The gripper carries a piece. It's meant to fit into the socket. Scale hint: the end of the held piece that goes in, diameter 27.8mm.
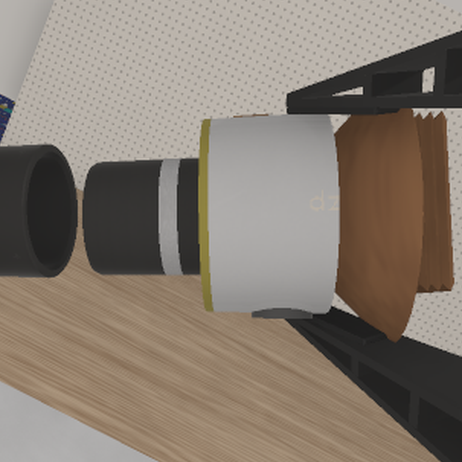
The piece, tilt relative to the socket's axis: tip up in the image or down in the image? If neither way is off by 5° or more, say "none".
none
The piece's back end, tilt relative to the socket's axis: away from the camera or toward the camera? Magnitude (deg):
Away, 5°
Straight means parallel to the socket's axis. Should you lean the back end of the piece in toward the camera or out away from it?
toward
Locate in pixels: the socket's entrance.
(53, 211)
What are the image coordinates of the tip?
(97, 218)
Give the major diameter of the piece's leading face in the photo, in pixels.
107 px
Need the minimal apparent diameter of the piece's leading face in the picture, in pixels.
27 px
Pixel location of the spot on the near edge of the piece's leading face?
(82, 219)
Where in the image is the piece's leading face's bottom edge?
(98, 271)
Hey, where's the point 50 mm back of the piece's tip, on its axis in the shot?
(309, 213)
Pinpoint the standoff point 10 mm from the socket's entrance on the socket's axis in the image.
(90, 210)
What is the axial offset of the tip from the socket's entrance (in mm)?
12.1 mm
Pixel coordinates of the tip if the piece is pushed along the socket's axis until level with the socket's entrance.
(52, 219)
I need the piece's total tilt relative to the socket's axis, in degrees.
5°
